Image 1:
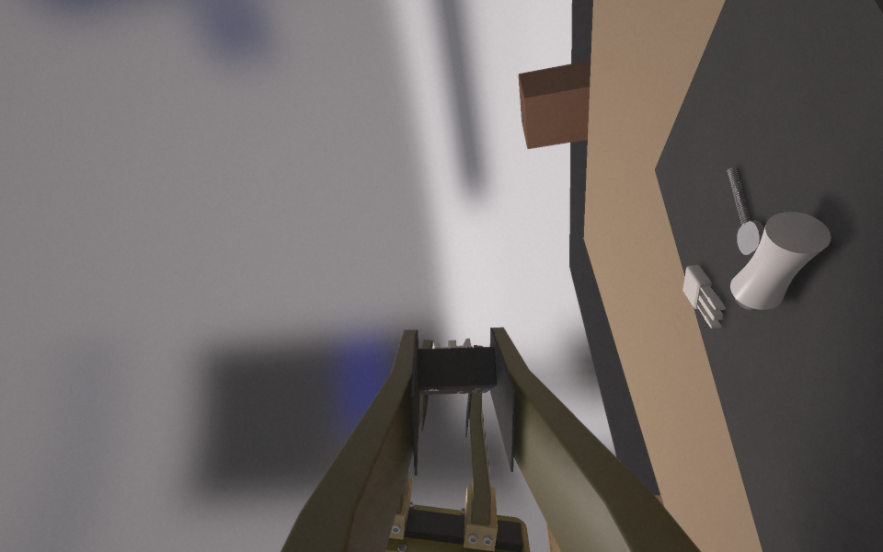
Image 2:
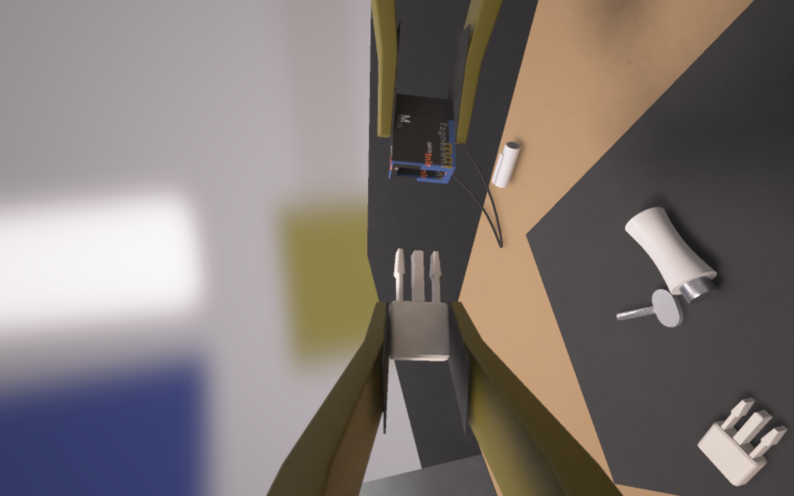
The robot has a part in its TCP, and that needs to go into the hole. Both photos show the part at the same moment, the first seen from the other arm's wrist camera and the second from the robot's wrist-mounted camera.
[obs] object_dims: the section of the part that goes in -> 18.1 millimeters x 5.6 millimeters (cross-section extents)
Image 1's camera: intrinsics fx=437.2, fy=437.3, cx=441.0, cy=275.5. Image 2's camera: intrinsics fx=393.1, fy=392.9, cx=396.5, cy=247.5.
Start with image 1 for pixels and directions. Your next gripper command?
Twist the part 3.4° anticlockwise, as seen from its rear end. Shift the part 1.0 mm to the left and 16.9 mm toward the bottom of the picture. Then guide it straight in.

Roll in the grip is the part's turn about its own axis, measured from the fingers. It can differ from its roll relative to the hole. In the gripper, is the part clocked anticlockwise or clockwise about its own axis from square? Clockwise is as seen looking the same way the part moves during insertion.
clockwise

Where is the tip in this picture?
(452, 345)

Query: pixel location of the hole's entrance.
(452, 378)

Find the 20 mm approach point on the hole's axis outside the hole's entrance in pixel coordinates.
(451, 383)

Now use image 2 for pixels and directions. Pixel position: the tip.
(417, 252)

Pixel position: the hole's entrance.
(421, 173)

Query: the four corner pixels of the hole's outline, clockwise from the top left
(398, 167), (446, 171), (443, 180), (396, 175)

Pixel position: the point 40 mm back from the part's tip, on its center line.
(419, 354)

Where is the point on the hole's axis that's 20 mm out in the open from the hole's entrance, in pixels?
(421, 220)

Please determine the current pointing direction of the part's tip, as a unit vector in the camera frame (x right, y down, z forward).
[0.00, -0.92, 0.39]

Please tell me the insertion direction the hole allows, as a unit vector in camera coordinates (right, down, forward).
[0.02, -0.93, 0.37]

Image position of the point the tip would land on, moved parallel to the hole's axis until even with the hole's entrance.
(417, 195)

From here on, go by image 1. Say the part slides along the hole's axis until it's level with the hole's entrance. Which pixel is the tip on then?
(454, 334)
